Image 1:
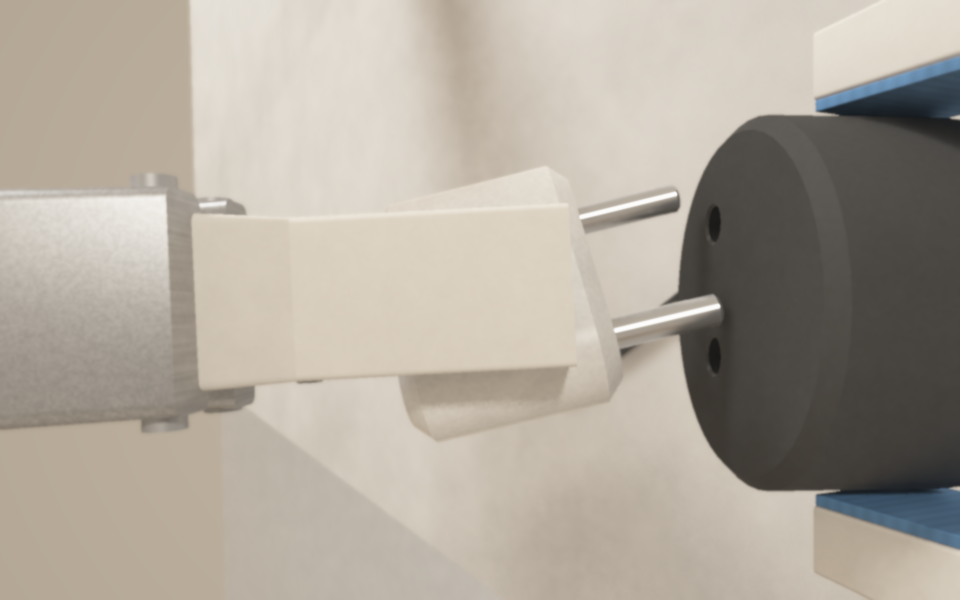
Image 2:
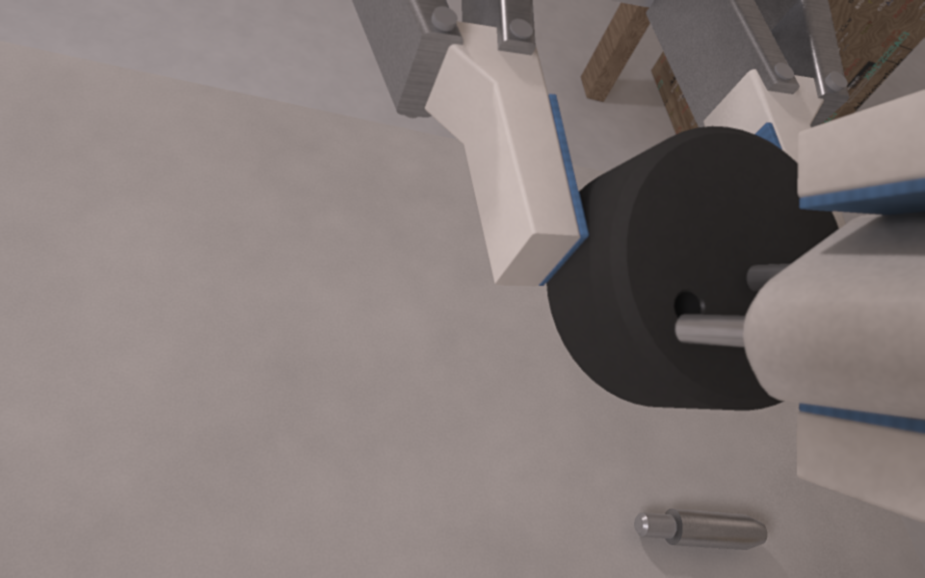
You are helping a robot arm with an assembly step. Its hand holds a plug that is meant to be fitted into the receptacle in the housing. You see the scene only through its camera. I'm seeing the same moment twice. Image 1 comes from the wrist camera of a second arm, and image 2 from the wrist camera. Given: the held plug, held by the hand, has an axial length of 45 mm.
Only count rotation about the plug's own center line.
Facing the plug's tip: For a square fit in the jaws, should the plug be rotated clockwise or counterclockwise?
counterclockwise
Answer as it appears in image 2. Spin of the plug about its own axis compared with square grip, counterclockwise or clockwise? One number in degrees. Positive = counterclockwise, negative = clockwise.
25
